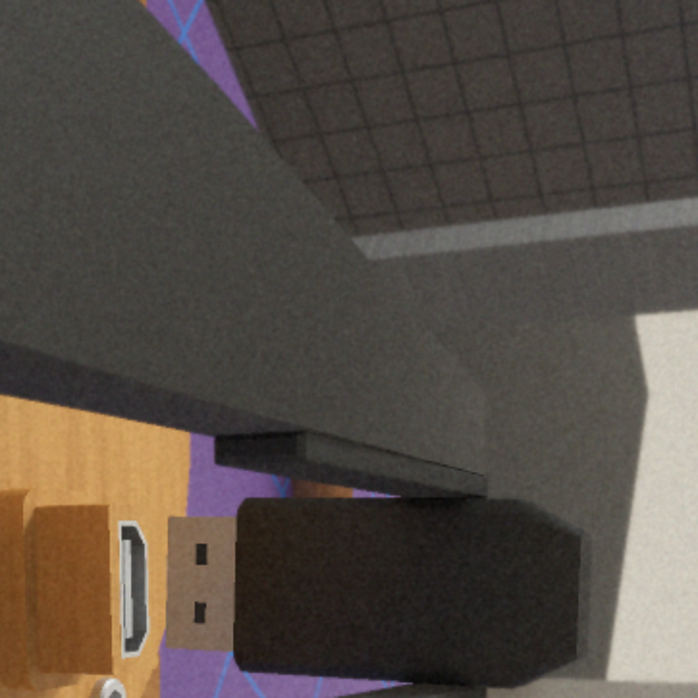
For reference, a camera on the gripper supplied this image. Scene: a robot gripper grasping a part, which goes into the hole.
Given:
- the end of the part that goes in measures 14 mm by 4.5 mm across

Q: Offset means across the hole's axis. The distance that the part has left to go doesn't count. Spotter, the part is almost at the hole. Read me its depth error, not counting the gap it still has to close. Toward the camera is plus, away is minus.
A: +5 mm

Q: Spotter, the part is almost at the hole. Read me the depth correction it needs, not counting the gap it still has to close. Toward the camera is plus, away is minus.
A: -5 mm

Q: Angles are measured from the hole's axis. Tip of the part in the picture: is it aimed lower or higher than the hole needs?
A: higher

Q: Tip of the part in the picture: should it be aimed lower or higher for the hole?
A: lower

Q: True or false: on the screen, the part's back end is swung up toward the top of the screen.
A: False

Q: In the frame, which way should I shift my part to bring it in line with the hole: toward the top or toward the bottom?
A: bottom

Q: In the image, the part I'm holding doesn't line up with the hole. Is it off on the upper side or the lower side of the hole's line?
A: upper

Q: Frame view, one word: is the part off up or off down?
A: up
